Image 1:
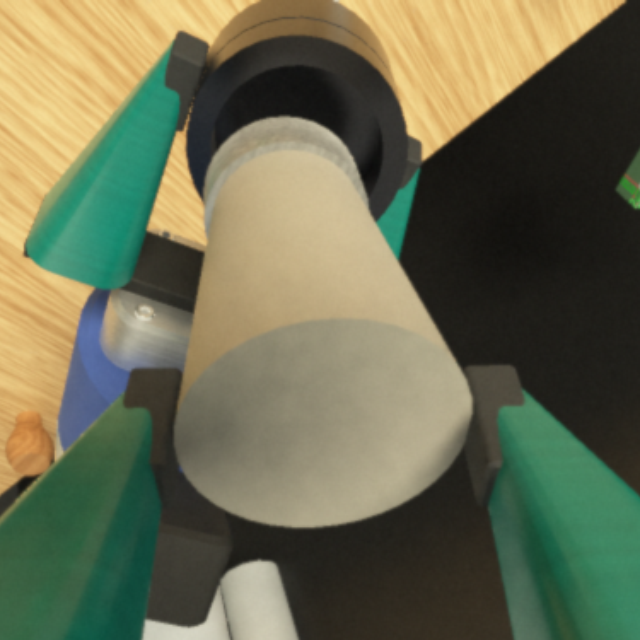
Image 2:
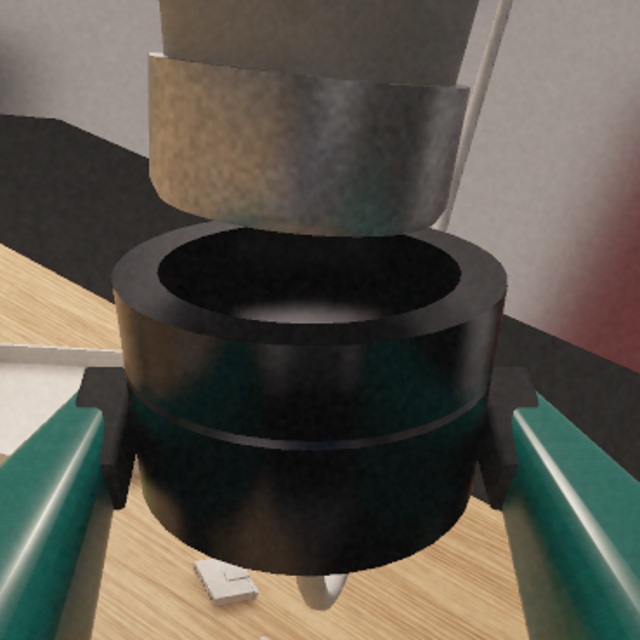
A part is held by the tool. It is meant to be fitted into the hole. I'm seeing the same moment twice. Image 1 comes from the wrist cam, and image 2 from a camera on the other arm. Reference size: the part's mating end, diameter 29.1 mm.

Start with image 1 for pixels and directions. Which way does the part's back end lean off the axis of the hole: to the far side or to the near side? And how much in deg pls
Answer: 0 deg

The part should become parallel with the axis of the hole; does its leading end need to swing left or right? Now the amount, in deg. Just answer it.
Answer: Right, 6 deg

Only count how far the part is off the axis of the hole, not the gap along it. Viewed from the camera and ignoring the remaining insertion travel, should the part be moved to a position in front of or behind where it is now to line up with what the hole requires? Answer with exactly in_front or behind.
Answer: in_front

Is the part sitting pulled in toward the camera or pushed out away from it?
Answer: Pushed out away from the camera, 3.3 mm.

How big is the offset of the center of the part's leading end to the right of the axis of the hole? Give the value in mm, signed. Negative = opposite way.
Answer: -2.7
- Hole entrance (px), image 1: [297, 157]
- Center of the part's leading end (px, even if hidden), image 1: [282, 192]
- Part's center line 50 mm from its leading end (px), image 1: [312, 366]
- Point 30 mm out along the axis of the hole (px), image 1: [296, 239]
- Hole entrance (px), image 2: [308, 263]
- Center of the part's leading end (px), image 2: [298, 200]
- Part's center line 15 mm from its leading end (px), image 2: [314, 26]
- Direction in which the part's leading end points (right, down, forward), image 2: [-0.09, 0.87, 0.49]
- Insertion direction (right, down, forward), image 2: [0.00, 0.85, 0.53]
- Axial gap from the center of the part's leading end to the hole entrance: 7.9 mm
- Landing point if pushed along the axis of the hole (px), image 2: [297, 276]
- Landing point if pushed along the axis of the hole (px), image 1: [282, 173]
